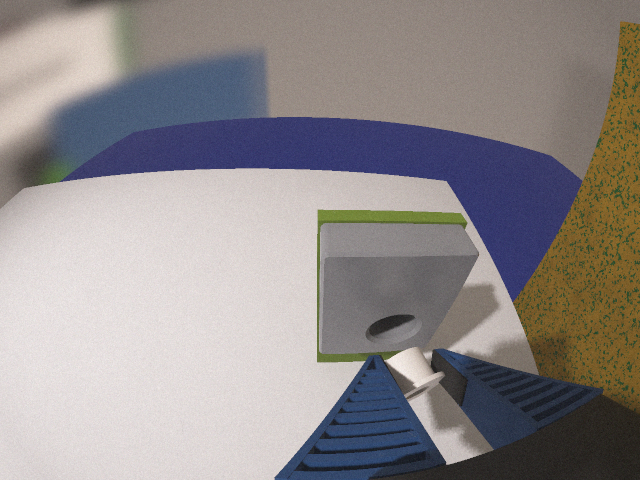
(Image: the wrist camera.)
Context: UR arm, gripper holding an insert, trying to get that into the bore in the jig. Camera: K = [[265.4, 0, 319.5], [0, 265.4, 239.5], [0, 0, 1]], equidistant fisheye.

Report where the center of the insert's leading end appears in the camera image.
(399, 360)
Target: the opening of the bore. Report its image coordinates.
(393, 330)
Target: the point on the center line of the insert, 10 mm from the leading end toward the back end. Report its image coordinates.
(409, 378)
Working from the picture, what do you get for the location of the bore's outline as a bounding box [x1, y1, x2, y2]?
[369, 316, 417, 342]
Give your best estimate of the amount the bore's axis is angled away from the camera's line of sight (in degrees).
61.1
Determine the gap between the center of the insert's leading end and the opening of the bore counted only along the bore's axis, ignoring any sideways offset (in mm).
16.1
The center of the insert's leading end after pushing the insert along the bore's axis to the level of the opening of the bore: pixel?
(393, 330)
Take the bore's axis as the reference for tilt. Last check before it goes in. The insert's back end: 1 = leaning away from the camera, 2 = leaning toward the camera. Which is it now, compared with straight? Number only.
1
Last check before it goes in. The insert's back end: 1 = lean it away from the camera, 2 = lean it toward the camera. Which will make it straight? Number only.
2
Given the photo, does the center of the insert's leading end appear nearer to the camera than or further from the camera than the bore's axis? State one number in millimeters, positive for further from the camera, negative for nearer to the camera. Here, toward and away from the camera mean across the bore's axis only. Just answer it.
-0.3
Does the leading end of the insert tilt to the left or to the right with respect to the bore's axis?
Left
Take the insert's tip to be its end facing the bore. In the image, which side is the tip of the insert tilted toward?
Left
